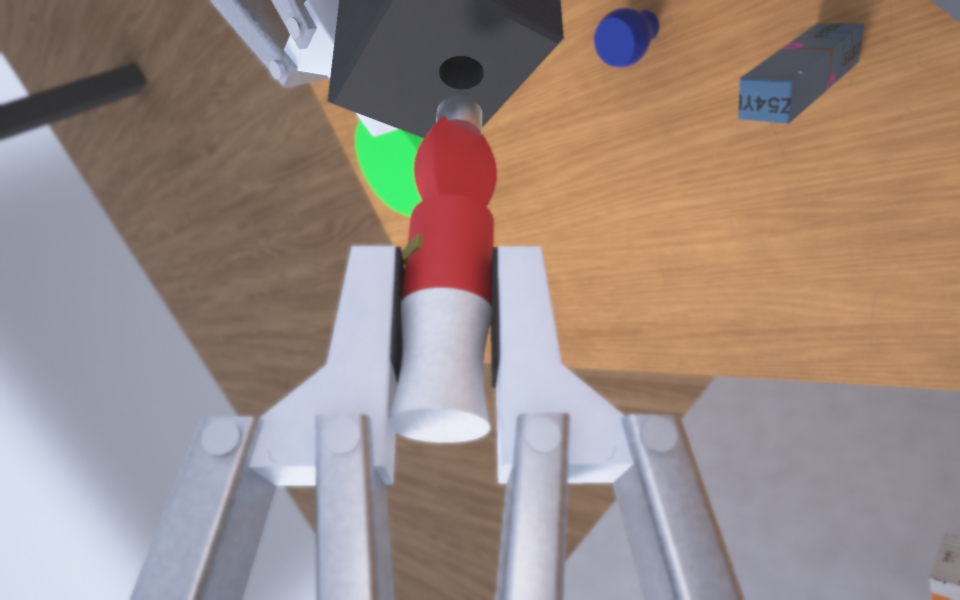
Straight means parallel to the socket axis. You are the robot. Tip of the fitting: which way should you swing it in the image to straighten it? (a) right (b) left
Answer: b
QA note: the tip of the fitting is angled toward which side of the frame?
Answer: Right
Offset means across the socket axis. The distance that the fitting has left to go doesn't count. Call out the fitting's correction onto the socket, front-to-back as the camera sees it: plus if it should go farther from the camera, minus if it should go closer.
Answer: +4 mm
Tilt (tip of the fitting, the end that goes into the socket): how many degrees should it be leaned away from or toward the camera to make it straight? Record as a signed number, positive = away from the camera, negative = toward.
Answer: -4°
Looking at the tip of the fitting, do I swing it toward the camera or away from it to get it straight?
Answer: Toward
